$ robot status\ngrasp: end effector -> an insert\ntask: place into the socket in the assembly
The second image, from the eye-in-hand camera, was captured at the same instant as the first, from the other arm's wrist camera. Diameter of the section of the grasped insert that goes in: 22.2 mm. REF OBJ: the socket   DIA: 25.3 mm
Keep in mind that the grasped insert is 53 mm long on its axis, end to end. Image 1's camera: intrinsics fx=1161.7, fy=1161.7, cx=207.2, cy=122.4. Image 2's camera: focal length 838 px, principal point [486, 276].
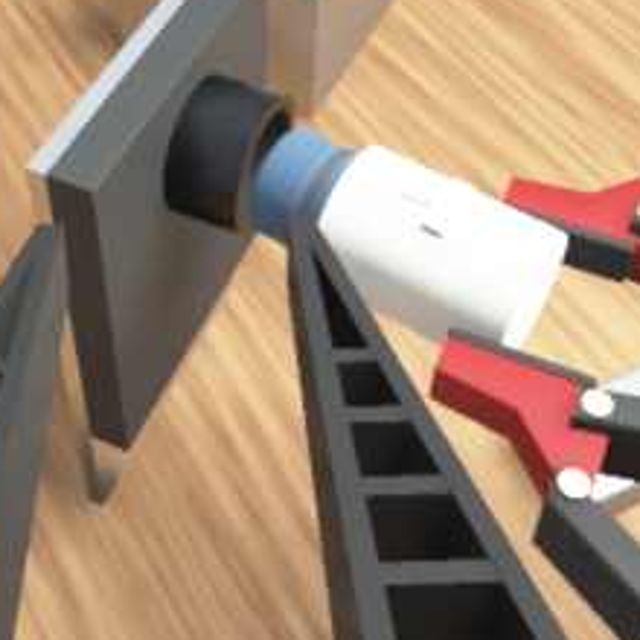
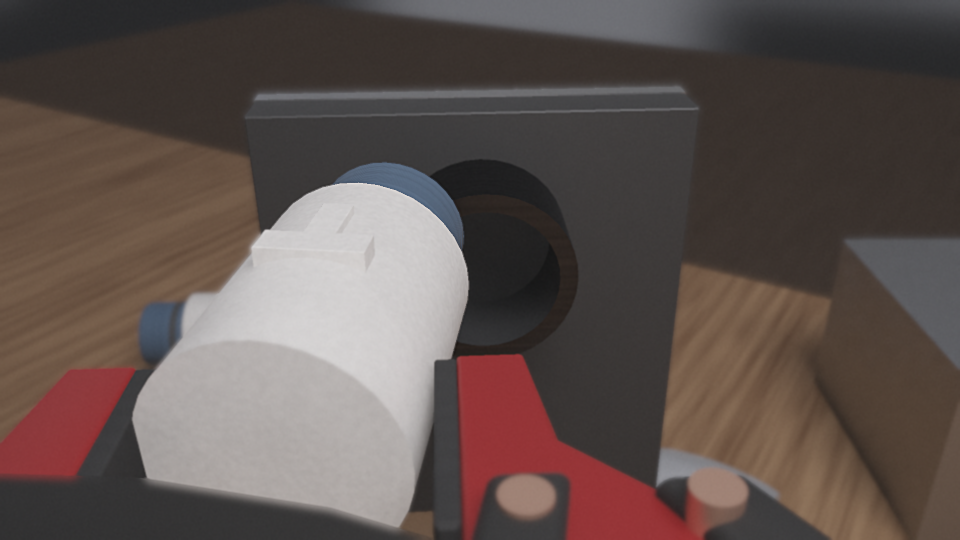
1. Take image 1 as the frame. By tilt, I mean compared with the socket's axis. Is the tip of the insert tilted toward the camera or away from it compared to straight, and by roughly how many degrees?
Away from the camera, 6°

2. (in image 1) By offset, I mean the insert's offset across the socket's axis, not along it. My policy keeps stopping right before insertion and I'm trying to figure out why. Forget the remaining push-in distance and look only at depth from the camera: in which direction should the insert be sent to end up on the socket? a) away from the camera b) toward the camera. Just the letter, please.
a

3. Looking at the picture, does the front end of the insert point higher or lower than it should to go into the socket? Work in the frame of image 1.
higher

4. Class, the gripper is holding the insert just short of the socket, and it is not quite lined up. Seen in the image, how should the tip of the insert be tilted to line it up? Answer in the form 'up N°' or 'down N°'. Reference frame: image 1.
down 8°
